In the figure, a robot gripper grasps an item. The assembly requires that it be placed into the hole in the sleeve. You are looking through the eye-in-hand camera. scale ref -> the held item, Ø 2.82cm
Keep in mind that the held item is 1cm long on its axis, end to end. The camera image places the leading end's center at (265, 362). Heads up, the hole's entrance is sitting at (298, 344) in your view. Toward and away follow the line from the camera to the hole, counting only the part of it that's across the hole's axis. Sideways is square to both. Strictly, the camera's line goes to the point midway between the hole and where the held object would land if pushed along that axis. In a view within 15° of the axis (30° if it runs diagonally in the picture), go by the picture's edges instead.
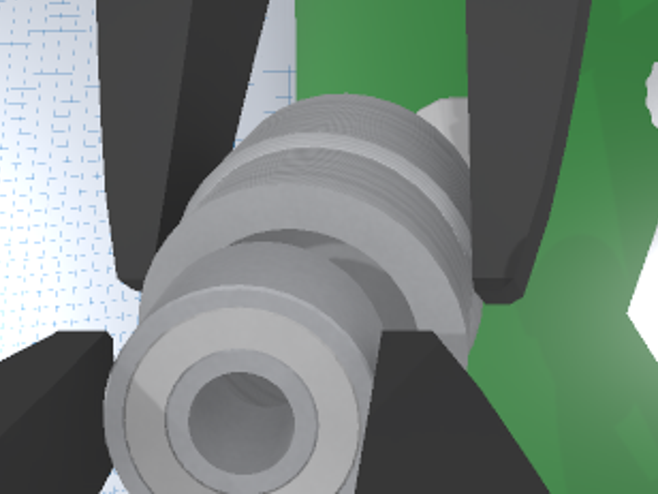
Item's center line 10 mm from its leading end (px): (241, 422)
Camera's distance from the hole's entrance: 9.6 cm
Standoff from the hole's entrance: 4.0 mm
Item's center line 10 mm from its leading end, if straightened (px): (233, 429)
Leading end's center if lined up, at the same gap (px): (289, 366)
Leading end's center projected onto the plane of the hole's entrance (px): (276, 339)
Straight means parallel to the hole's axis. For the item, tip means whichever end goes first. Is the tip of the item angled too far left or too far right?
Too far left
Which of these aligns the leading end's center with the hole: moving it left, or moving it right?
Right
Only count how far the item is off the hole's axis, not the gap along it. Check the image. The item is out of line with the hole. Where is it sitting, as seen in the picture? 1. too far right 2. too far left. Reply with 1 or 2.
2
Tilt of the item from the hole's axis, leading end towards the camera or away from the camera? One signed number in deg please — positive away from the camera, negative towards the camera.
+6.3
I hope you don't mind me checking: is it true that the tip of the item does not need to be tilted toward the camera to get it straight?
No
